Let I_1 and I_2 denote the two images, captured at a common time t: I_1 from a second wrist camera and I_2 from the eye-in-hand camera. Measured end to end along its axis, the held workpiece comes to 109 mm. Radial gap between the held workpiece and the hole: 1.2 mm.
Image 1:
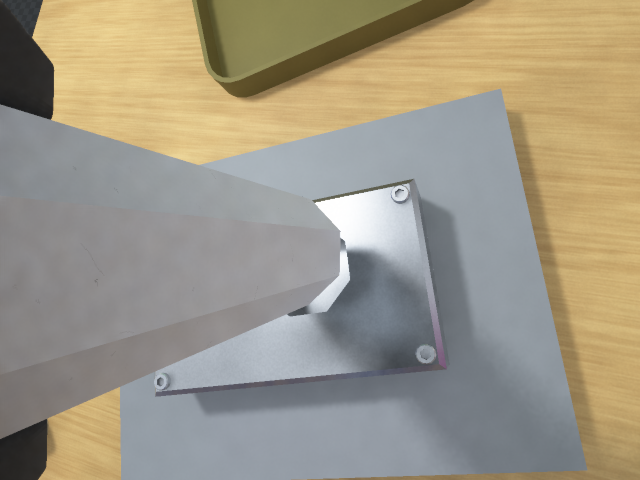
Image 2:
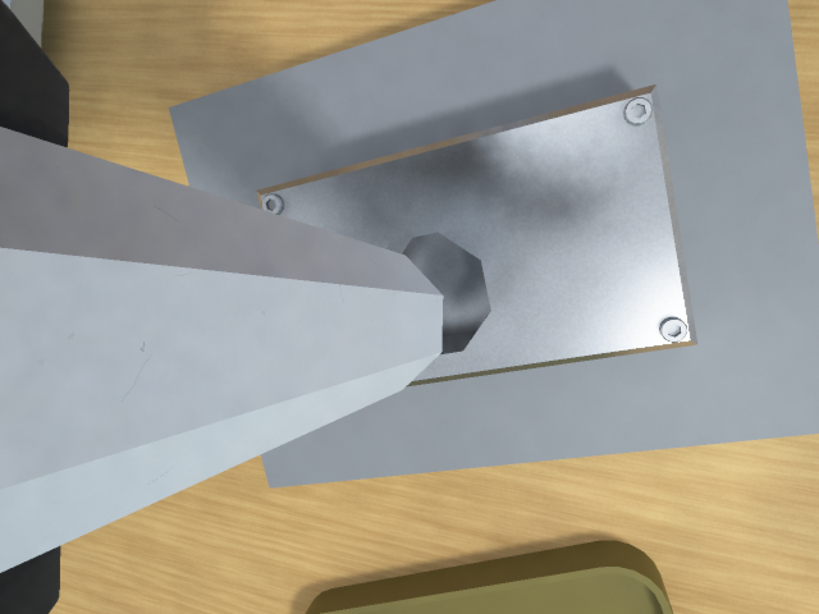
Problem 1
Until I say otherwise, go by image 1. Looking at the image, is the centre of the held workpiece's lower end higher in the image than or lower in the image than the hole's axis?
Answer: higher

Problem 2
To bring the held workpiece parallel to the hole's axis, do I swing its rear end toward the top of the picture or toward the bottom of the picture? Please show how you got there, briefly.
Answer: Leading end at (291, 251)
50 mm back along its center line: (204, 256)
If it were straight, that would be at (199, 211)
The difference has a component of 40.0 px toward the bottom of the picture
At about 5.06 px/mm, that's 40.0 / 5.06 = 7.9 mm
Its rear end leans asin(7.9 / 50) = 9° that way, so its leading end points toward the top of the picture
Final answer: up

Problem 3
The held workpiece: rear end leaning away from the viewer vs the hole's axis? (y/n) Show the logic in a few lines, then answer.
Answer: Leading end at (291, 251)
50 mm back along its center line: (204, 256)
If it were straight, that would be at (199, 211)
The difference has a component of 19.0 px toward the viewer
At about 4.28 px/mm, that's 19.0 / 4.28 = 4.4 mm
Its rear end leans asin(4.4 / 50) = 5° that way, so its leading end points away from the viewer
Final answer: no

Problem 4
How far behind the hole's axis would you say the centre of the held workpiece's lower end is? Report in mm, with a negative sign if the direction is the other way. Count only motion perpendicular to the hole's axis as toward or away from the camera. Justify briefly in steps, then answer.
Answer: Image 1: leading end at (291, 251), hole at (303, 267)
Image 2: leading end at (379, 321), hole at (426, 296)
Let g be the gap along the axis, d the offset away from image 1's camera, and s the offset downward in image 1
s ≈ -3.5 mm
In image 1 it looks 5.1 mm out along the axis: 0.36 g + 0.93 d + 0.03 s = 5.1
In image 2 it looks 12.5 mm out along the axis: 0.27 g - 0.57 d - 0.78 s = 12.5
Solving: g = 26.4 mm, d = -4.6 mm
Final answer: -4.6
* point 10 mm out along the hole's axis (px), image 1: (293, 263)
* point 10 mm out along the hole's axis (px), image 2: (418, 302)
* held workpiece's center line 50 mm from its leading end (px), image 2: (270, 328)
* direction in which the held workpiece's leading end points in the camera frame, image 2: [0.28, 0.00, 0.96]
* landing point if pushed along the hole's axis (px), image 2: (407, 303)
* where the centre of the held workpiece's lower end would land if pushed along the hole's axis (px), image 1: (318, 263)
